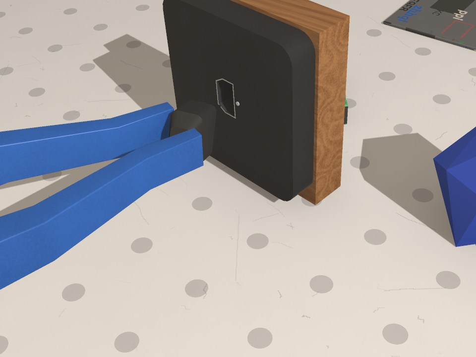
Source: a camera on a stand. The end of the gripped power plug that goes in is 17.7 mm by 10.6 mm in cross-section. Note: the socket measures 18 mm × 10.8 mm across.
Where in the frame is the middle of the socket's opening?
(225, 96)
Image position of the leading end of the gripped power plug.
(207, 121)
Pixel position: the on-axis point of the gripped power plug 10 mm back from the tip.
(199, 127)
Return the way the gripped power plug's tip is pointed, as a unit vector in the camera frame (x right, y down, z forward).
[0.32, -0.36, 0.88]
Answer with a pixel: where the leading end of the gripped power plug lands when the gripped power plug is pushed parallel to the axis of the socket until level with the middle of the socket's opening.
(231, 107)
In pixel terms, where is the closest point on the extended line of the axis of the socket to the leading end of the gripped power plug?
(201, 110)
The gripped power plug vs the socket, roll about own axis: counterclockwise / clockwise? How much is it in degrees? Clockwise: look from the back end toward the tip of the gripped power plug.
0°
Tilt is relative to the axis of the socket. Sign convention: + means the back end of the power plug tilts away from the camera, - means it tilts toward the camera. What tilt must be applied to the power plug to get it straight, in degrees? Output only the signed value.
+32
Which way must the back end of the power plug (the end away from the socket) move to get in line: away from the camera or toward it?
Away from the camera
